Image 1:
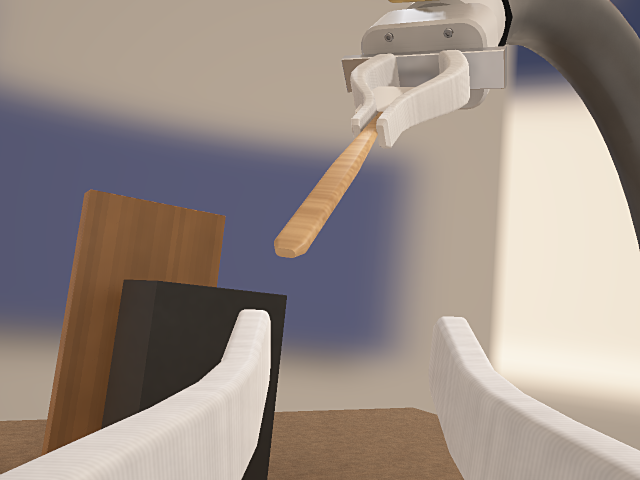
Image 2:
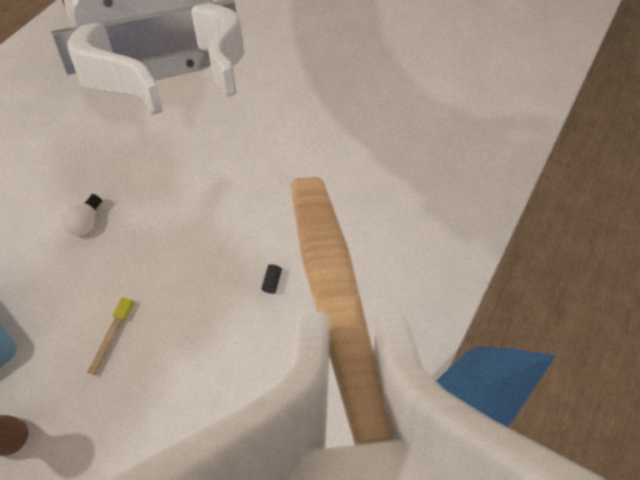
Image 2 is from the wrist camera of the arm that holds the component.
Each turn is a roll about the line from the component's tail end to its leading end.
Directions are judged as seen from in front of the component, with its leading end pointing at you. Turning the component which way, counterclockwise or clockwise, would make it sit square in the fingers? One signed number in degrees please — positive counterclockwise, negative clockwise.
4
